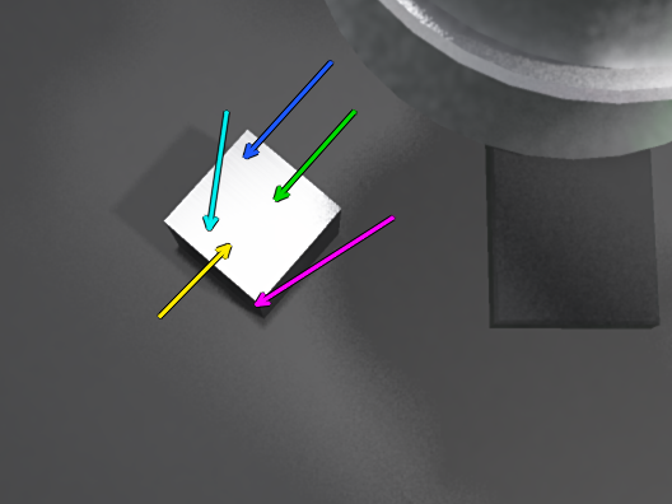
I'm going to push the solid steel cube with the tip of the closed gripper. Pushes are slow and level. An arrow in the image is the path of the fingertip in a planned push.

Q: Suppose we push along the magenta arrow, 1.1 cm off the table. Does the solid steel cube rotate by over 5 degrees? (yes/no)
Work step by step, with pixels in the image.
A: The push goes from [392, 217] to [257, 304].
In the image, it goes mostly left.
The center of mass is at [256, 227]. Projected to the push's height, it's at [257, 233].
The push's line passes below the center of mass.
Pushing left, below the center of mass, turns it clockwise.
Answer: yes
